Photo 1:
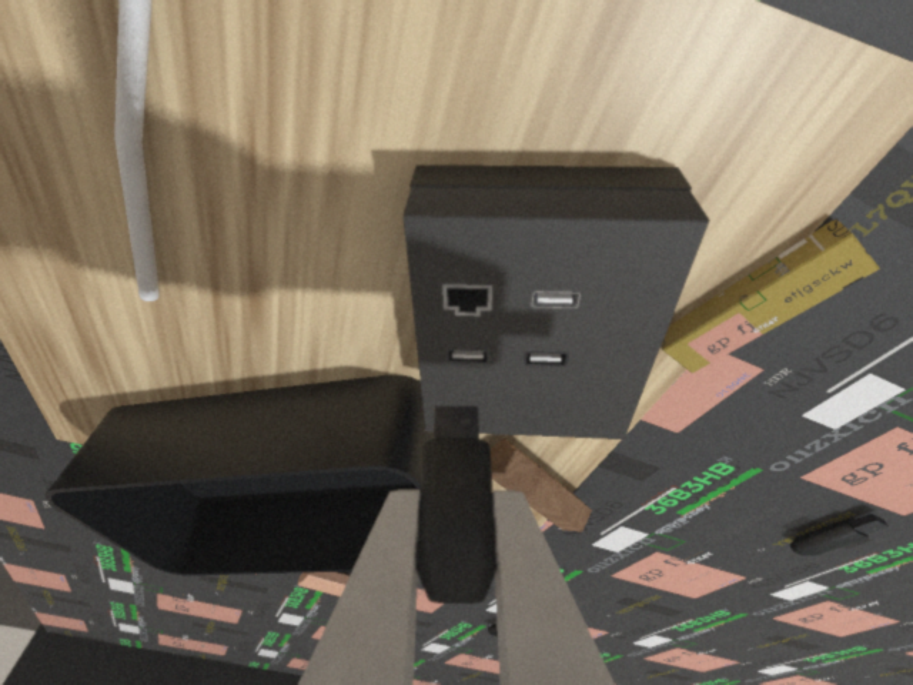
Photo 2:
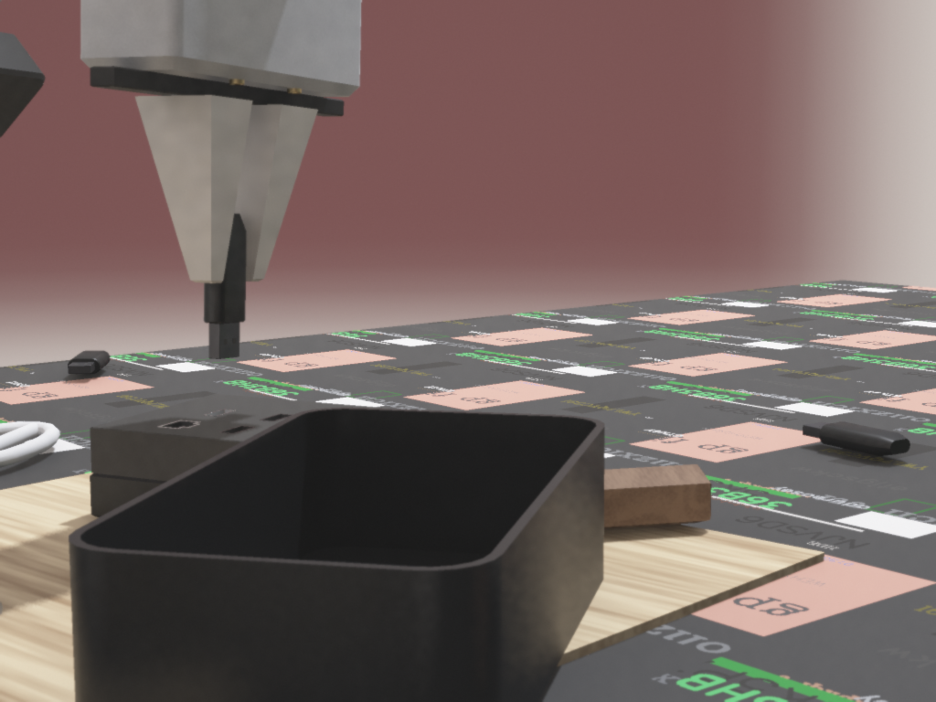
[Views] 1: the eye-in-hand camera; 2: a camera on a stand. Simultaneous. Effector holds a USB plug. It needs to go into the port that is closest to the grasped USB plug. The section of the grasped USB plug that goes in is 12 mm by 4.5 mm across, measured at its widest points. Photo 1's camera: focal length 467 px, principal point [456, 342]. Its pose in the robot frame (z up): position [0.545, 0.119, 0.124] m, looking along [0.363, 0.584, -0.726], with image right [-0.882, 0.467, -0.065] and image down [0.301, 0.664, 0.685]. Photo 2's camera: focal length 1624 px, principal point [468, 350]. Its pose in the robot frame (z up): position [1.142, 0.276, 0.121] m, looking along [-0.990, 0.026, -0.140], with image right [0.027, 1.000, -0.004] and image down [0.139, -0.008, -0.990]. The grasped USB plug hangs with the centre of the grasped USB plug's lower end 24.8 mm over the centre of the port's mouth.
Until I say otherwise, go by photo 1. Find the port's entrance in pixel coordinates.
[467, 356]
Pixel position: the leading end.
[456, 410]
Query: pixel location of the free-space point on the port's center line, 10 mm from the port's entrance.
[466, 379]
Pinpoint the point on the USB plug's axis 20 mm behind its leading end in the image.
[456, 474]
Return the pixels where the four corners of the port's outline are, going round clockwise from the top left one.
[448, 350], [487, 351], [486, 362], [448, 361]
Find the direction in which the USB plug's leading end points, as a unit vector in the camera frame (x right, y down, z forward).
[0.00, -0.69, 0.73]
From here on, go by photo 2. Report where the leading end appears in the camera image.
[224, 357]
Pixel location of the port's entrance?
[237, 429]
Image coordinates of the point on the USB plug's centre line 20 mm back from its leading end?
[224, 298]
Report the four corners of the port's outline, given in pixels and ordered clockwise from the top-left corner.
[220, 432], [241, 426], [253, 427], [233, 433]
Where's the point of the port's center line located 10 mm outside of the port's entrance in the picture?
[236, 400]
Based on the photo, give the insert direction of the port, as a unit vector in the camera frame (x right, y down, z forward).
[0.00, 0.99, 0.14]
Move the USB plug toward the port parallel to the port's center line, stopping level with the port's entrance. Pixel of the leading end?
[226, 430]
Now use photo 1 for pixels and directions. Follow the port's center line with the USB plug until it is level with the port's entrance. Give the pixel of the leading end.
[461, 348]
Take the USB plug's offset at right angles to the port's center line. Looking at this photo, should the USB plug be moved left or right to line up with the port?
It should be moved right.
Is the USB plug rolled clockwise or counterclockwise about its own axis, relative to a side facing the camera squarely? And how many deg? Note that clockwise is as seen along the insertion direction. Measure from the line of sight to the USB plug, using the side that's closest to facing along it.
0 deg
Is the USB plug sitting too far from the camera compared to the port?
No
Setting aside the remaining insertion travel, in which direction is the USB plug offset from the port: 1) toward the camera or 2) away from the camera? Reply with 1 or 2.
1
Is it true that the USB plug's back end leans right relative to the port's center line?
yes
